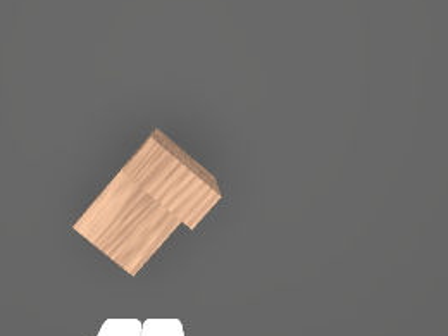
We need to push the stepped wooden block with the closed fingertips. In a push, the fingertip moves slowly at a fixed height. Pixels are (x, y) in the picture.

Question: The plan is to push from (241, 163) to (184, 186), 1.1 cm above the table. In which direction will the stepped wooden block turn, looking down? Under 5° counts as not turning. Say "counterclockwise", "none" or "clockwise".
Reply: clockwise
